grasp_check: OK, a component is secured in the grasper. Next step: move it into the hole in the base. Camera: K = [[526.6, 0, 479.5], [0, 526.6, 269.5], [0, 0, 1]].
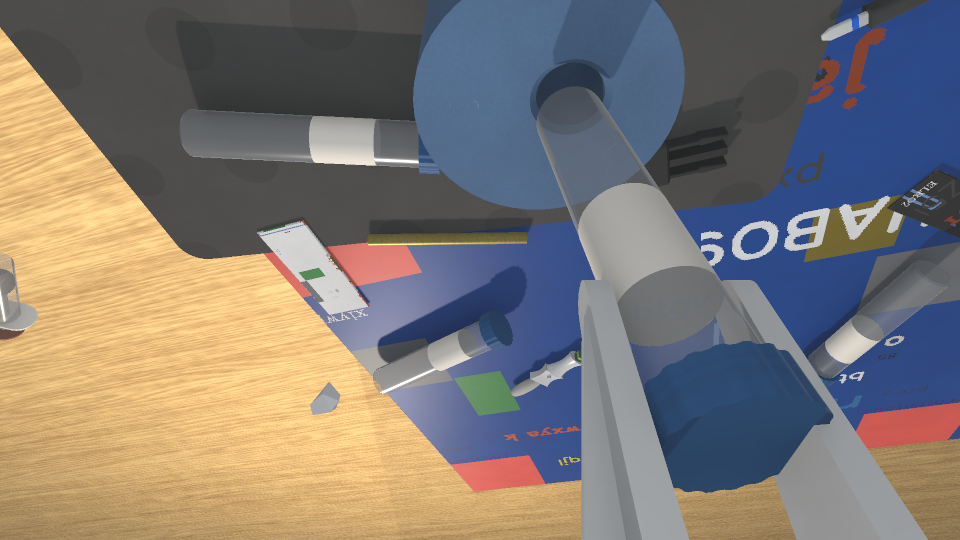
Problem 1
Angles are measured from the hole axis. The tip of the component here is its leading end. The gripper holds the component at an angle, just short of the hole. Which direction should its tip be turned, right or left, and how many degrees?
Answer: Right, 7 degrees
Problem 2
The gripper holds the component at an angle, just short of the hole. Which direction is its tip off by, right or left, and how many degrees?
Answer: Left, 7 degrees
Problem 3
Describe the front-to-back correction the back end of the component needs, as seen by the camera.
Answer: Leaning away from the camera
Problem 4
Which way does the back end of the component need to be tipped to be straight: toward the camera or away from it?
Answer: The back end needs to be tipped away from the camera.
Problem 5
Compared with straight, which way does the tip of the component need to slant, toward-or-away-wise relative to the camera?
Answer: Toward the camera
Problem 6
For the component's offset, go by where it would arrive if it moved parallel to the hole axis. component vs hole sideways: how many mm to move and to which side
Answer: 2 mm, right
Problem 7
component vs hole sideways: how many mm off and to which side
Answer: 2 mm, left
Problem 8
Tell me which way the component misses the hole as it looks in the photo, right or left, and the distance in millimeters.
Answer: Left, 2 millimeters
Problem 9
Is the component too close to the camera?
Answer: No.
